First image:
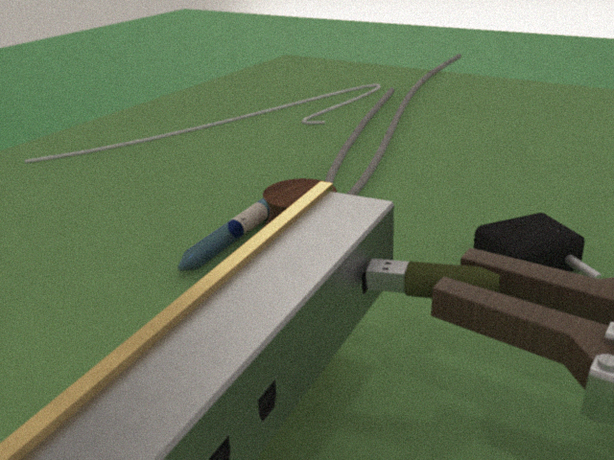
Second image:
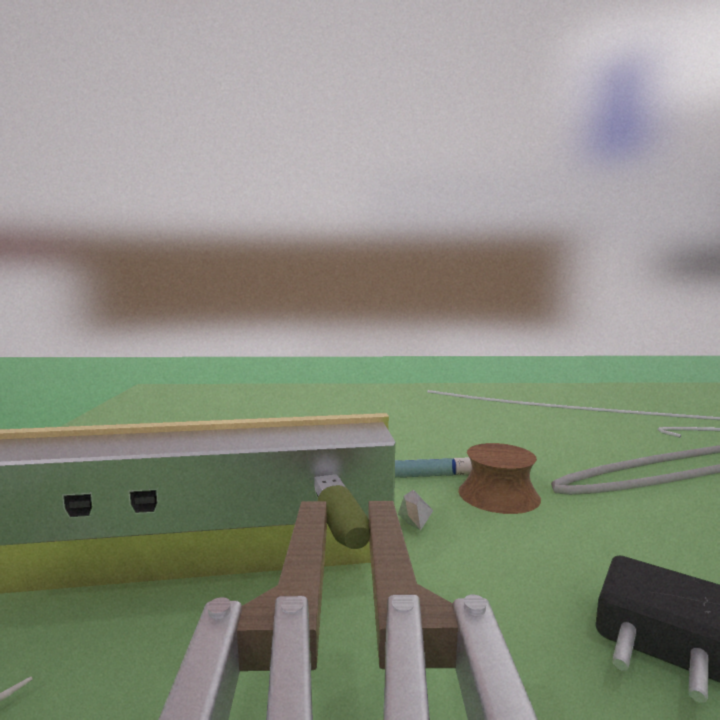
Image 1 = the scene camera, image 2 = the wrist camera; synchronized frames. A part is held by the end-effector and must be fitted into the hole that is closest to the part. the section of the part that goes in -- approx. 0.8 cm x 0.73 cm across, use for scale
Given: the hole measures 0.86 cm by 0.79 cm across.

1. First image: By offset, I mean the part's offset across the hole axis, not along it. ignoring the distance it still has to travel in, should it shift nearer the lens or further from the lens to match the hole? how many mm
further from the lens, 2.0 mm
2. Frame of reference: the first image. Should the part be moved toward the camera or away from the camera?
away from the camera
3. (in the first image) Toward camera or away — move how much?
2.0 mm away from the camera.
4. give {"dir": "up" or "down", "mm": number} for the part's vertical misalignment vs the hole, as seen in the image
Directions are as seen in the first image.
{"dir": "up", "mm": 1.6}
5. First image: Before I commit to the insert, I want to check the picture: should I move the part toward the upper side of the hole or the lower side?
Move it toward the lower side in the picture.
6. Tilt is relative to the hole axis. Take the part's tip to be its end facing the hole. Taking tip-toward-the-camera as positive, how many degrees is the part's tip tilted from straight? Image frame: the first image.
6 degrees
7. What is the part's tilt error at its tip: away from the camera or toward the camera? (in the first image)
The tip is off by 6° toward the camera.
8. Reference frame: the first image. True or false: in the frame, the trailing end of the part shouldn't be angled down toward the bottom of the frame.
False
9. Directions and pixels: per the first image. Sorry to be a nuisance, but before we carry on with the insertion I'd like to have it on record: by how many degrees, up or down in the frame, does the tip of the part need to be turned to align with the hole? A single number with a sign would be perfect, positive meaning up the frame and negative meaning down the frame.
+7°
